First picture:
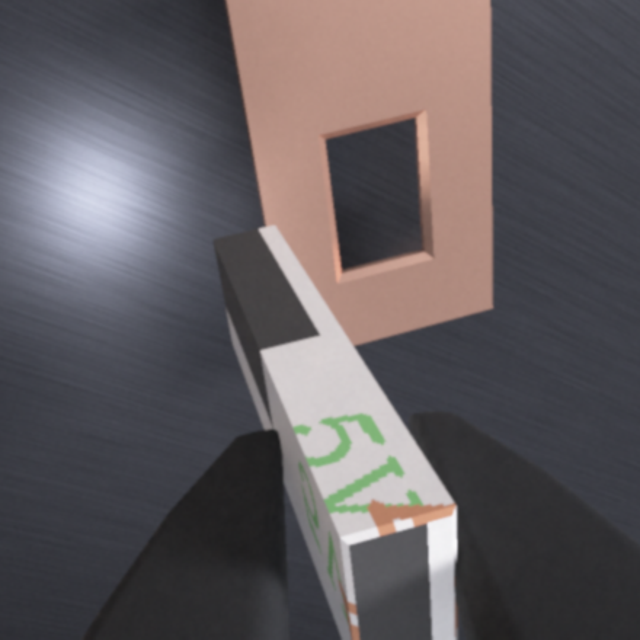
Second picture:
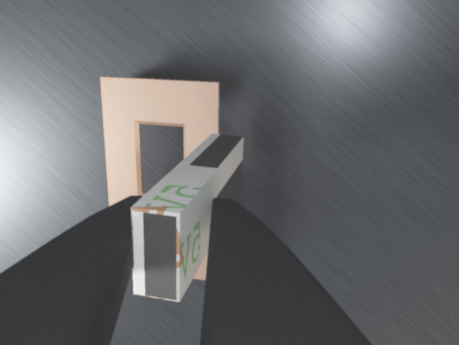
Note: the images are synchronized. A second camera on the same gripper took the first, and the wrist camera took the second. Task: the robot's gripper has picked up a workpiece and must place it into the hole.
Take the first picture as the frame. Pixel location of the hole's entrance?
(379, 200)
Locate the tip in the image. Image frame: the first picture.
(252, 285)
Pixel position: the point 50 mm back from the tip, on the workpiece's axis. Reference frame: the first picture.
(360, 510)
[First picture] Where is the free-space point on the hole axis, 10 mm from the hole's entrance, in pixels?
(402, 222)
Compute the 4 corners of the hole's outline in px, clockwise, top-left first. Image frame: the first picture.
(326, 141), (419, 118), (427, 254), (343, 276)
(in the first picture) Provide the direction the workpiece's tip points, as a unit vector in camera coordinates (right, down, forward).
[-0.20, -0.45, 0.87]
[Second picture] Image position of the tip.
(227, 164)
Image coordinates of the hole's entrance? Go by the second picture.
(160, 161)
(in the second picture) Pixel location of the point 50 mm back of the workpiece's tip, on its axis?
(173, 232)
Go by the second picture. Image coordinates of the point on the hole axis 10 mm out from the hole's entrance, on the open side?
(149, 170)
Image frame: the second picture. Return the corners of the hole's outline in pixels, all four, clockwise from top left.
(137, 124), (182, 127), (183, 198), (140, 194)
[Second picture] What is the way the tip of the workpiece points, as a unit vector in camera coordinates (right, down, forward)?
[0.22, -0.31, 0.93]
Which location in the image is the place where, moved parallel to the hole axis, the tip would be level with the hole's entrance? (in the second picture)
(233, 155)
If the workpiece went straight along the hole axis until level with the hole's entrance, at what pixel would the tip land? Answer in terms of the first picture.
(240, 259)
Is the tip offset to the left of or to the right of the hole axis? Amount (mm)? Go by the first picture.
left, 24.3 mm
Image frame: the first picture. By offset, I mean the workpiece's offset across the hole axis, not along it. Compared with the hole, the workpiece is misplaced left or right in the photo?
Left
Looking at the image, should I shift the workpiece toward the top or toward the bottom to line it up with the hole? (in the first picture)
Shift it toward the top of the image.
